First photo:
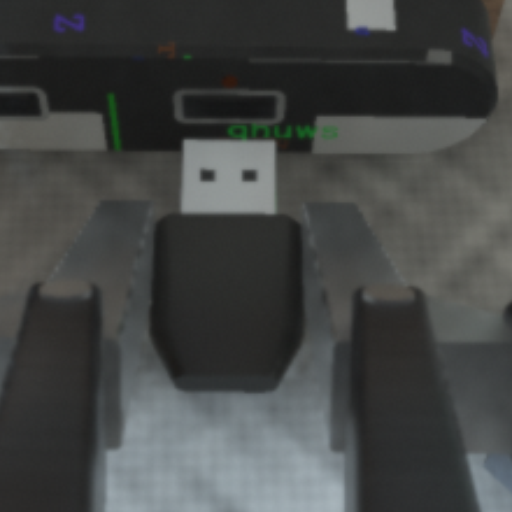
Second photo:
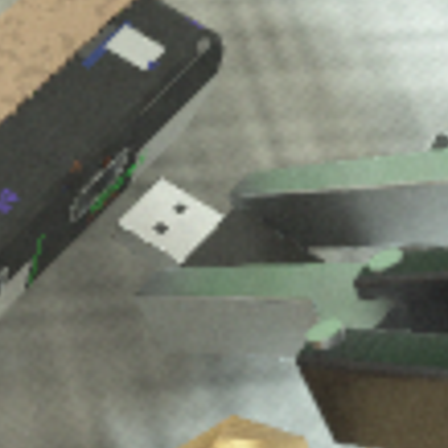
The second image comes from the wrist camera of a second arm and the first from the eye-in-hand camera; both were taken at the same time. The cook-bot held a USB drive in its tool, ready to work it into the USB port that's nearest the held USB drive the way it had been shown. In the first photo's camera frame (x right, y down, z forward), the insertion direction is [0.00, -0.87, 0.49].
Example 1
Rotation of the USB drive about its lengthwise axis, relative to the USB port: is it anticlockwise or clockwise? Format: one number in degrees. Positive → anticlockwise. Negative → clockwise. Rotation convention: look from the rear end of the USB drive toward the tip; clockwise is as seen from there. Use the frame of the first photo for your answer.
0.0
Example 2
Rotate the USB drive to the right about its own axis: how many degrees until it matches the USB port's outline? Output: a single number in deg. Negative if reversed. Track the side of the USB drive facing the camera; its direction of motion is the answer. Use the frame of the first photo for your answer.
0.0
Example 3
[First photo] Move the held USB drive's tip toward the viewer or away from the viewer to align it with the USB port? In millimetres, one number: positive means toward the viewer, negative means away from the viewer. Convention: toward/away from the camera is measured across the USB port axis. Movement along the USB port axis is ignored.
-0.2
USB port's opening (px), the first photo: (229, 106)
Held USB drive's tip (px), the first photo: (228, 149)
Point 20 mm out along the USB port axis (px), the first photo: (227, 234)
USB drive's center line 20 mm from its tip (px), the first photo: (227, 282)
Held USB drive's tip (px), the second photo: (136, 208)
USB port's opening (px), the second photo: (98, 185)
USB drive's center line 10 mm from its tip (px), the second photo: (191, 242)
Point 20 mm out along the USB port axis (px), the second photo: (206, 253)
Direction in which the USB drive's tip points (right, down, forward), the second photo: [-0.77, -0.54, 0.34]
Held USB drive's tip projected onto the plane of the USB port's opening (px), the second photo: (98, 184)
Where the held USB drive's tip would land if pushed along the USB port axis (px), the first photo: (229, 106)
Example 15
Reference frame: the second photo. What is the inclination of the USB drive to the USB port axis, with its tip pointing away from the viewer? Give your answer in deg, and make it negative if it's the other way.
0.1
